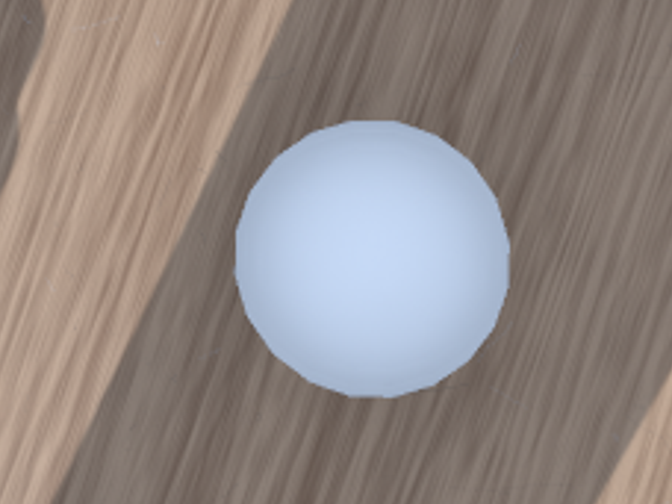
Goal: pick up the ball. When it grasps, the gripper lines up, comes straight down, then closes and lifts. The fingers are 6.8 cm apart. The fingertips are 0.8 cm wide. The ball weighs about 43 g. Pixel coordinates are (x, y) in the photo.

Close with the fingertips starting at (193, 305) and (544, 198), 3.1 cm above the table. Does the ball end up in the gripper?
Yes
